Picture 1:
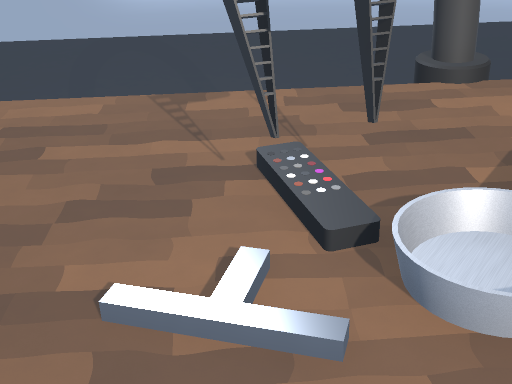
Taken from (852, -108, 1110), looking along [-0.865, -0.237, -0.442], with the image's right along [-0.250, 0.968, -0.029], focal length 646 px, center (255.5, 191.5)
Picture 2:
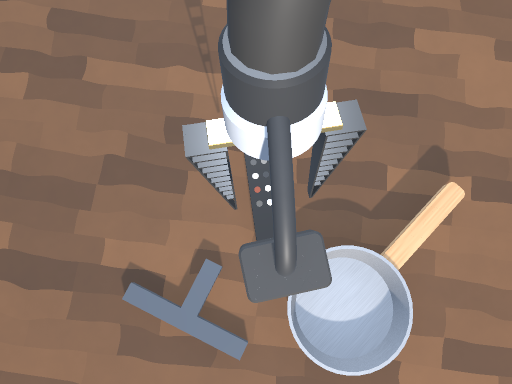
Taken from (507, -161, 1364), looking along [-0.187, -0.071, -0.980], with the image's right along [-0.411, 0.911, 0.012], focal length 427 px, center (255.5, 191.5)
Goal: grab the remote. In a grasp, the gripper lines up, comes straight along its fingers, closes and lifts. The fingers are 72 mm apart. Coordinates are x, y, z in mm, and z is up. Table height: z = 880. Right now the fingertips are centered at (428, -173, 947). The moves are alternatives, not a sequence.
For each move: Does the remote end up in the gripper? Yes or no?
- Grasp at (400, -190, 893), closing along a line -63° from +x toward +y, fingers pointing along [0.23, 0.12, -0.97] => Yes
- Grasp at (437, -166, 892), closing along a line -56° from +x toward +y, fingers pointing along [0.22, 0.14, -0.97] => Yes
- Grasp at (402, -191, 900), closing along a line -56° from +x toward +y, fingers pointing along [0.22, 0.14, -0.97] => No
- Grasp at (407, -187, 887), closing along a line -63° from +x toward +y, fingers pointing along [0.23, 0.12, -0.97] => Yes
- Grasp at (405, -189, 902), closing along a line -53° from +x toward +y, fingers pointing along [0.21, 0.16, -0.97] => No
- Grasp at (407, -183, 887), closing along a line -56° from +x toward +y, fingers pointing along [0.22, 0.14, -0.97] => Yes
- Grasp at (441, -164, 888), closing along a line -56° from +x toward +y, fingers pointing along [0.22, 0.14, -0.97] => Yes
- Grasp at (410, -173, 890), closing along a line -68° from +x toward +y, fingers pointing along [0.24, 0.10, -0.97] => Yes
